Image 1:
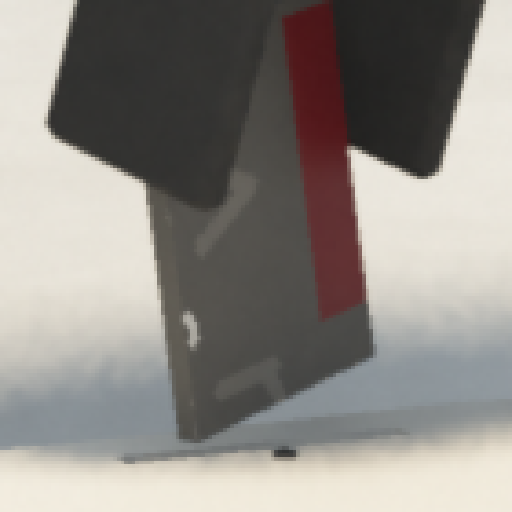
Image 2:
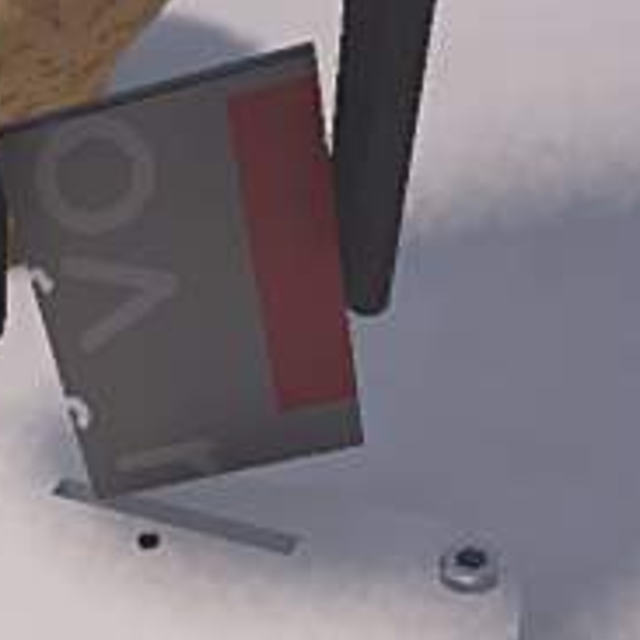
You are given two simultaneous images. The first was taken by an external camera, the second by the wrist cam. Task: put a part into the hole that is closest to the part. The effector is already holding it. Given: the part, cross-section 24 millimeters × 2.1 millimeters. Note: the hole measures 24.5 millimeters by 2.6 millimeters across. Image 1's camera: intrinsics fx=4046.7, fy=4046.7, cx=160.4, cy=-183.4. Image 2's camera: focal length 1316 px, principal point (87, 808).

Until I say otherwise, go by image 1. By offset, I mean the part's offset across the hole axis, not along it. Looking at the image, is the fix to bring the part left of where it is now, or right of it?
The fix is to bring it left.
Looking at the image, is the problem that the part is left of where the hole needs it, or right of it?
It's right of it.
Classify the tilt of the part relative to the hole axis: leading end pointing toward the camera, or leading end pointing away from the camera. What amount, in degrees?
away, 3°
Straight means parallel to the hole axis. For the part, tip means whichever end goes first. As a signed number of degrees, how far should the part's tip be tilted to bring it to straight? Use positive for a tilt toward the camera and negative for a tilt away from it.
+3°
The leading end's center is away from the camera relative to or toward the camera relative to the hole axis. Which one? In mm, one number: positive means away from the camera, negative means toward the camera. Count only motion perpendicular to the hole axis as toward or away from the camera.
5.7
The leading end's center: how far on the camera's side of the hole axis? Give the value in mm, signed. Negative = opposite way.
-5.7
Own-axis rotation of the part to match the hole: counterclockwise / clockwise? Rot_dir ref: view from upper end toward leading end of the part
clockwise
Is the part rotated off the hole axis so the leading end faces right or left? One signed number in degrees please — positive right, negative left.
6
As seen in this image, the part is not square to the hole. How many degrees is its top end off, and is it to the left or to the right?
6 degrees, to the left
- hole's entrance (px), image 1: (264, 445)
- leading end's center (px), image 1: (279, 398)
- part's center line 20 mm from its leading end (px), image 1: (248, 158)
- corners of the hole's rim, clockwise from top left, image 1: (114, 457), (397, 427), (411, 434), (126, 464)
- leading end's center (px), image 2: (227, 468)
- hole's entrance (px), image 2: (171, 514)
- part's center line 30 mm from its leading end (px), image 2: (153, 118)
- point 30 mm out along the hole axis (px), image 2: (130, 180)
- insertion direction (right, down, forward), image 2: [0.15, 0.64, 0.76]
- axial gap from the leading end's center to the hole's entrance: 2.6 mm
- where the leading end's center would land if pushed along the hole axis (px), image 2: (228, 491)
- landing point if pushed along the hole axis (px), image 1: (280, 429)
